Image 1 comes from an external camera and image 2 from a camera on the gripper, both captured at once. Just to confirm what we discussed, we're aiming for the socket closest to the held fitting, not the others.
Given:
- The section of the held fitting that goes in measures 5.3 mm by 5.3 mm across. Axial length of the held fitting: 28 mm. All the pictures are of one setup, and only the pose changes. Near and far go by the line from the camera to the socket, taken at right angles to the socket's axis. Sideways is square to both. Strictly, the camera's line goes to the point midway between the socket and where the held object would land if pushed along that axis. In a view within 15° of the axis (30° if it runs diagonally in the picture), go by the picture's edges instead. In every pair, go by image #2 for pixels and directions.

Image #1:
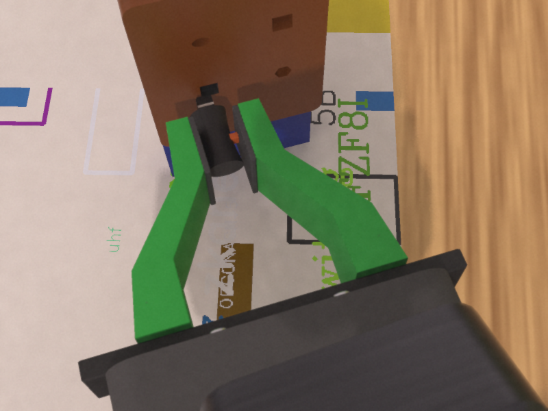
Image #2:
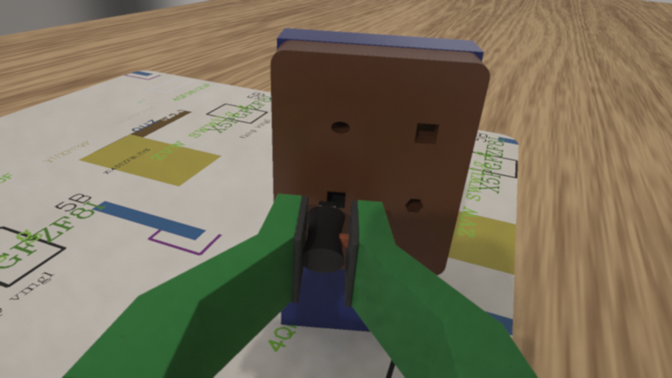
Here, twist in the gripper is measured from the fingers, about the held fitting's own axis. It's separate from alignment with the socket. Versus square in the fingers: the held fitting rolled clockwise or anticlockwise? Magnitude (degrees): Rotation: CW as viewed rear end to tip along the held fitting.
0°
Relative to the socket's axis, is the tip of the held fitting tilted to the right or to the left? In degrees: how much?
1° left
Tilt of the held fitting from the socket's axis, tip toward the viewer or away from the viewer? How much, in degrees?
2° away
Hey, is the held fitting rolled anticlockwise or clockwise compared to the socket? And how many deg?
1° clockwise
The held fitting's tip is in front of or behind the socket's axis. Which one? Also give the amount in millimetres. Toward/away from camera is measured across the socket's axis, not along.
2.0 mm behind
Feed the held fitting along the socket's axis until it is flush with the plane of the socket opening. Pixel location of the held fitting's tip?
(327, 204)
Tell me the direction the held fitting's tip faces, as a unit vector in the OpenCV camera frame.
[0.03, -0.48, 0.88]
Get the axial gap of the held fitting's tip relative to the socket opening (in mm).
1.7

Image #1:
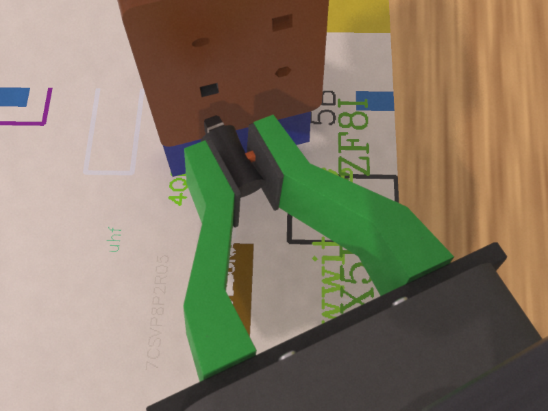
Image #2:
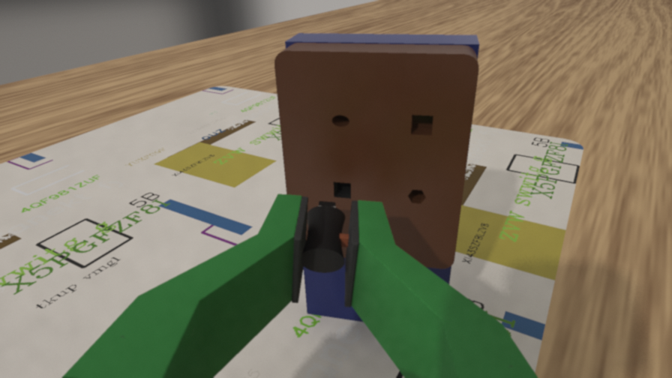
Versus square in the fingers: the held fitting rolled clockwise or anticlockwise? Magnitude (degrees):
0°
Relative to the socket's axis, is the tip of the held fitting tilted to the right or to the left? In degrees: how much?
10° left
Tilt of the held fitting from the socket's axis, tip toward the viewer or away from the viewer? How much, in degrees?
5° away
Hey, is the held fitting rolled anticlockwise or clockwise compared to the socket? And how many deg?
6° clockwise
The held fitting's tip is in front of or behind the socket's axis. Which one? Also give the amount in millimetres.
0.9 mm behind
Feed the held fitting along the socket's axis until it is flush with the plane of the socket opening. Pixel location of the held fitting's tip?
(335, 189)
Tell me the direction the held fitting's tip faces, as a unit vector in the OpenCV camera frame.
[0.03, -0.48, 0.88]
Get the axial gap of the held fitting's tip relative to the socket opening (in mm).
11.7

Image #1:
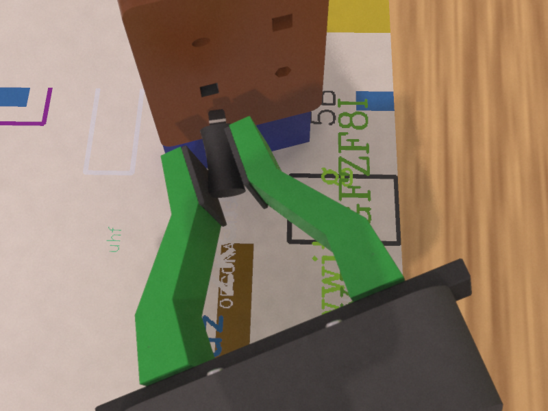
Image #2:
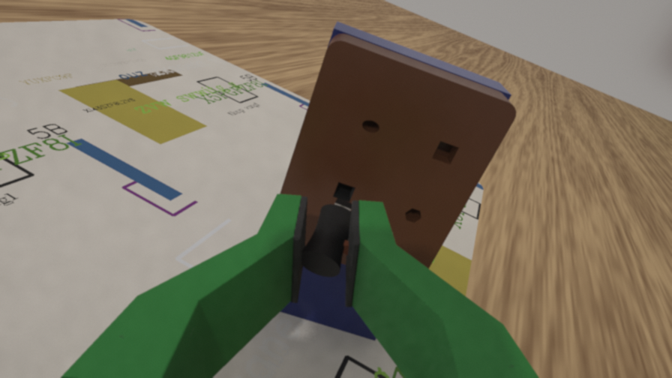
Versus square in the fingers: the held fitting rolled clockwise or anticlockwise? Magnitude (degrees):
13° clockwise
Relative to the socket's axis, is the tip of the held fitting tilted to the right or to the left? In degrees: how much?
10° right
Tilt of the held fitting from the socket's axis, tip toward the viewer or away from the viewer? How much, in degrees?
6° toward
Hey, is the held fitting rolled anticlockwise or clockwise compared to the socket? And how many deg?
1° anticlockwise
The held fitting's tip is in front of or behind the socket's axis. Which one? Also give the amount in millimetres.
0.3 mm in front
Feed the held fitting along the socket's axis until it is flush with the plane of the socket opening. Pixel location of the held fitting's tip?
(344, 191)
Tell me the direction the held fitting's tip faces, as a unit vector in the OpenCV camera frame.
[0.25, -0.54, 0.81]
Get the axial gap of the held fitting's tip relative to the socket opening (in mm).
9.2

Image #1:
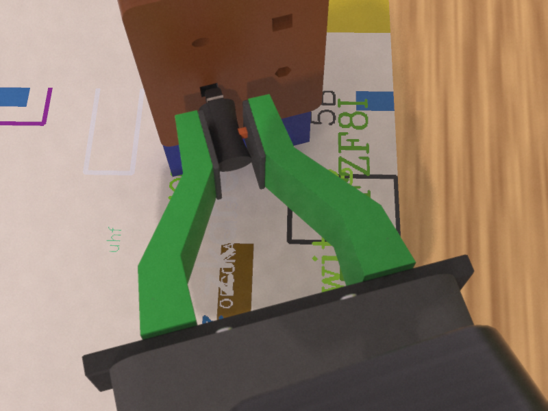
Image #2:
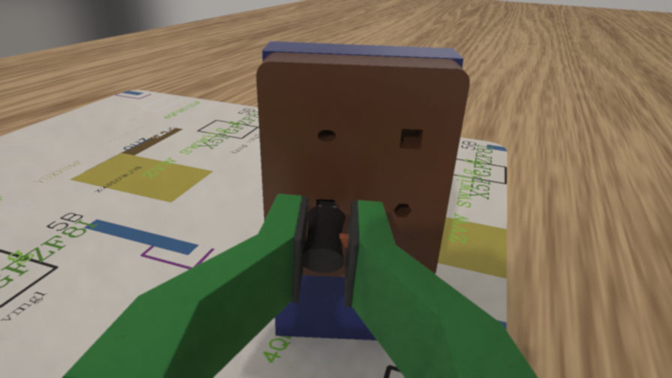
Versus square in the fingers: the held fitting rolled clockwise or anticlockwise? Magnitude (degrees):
0°
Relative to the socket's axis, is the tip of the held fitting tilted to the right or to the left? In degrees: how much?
0°
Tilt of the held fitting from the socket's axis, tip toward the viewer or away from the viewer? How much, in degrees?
0°
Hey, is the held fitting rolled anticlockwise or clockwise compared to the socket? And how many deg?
3° clockwise
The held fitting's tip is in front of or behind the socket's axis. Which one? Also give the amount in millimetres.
1.4 mm in front
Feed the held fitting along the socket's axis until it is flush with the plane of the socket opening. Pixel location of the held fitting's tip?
(327, 203)
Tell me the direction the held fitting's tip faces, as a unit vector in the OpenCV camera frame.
[0.03, -0.48, 0.88]
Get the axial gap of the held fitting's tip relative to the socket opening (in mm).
2.1
